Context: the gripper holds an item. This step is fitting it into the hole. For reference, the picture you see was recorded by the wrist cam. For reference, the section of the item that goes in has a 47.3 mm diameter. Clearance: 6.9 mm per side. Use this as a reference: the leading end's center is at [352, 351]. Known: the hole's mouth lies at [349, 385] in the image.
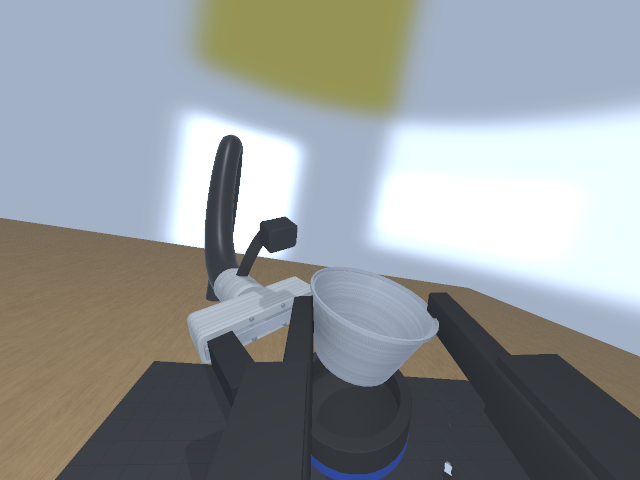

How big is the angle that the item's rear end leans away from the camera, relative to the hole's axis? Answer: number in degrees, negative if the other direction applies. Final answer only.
3.1
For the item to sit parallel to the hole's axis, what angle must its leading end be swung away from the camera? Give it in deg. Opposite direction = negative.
3.1
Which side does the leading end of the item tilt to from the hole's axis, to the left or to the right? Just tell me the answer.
Left
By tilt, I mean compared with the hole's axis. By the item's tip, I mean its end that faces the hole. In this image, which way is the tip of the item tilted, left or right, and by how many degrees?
Left, 15.2 degrees
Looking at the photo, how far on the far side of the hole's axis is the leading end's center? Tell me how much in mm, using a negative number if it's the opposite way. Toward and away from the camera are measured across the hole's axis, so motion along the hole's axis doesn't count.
0
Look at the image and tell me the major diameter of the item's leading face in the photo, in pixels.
84 px
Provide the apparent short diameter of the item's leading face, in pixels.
52 px
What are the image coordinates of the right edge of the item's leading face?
[391, 363]
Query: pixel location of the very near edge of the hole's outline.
[348, 437]
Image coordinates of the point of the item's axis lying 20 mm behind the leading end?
[362, 323]
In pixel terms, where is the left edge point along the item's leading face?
[315, 339]
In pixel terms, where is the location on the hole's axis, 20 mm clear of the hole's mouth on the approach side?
[350, 359]
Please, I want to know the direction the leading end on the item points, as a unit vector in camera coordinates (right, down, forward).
[-0.24, 0.93, 0.28]
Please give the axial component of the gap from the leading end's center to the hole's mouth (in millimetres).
26 mm
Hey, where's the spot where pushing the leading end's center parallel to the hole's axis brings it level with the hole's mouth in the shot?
[352, 385]
